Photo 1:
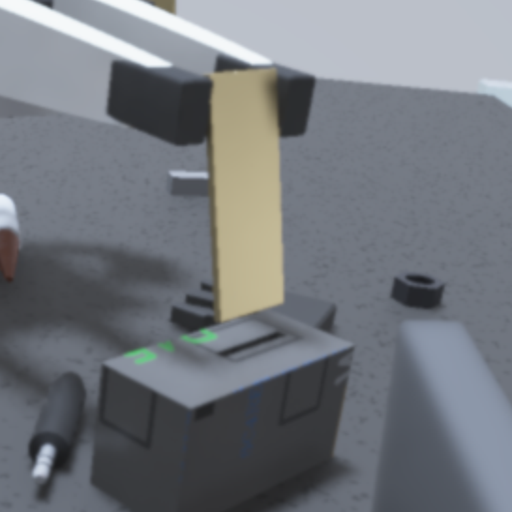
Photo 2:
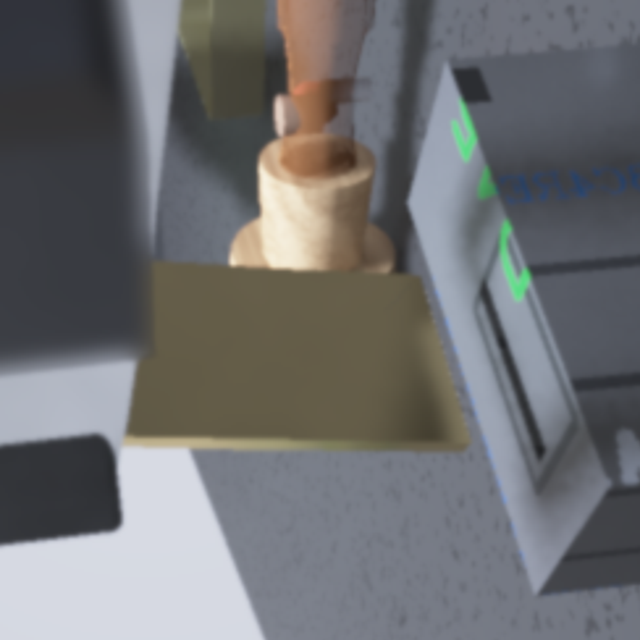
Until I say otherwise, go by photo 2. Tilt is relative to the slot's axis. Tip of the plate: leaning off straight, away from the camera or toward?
Away
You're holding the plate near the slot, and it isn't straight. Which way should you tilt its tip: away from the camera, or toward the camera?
toward
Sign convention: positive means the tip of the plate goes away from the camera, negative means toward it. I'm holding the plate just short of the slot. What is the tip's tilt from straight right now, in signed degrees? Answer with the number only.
11
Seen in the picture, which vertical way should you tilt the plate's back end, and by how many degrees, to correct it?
Down, 7°
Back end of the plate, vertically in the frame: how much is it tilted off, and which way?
7°, up
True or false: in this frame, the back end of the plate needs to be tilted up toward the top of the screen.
False
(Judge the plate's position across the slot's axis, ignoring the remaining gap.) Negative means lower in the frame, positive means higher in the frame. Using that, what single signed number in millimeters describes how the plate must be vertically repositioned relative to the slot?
-1.6 mm
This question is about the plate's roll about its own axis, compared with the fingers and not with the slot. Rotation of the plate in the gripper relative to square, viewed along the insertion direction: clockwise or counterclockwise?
Counterclockwise
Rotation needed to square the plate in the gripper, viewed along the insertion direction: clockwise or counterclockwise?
Clockwise
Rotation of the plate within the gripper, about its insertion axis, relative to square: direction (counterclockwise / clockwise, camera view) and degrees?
counterclockwise, 6°
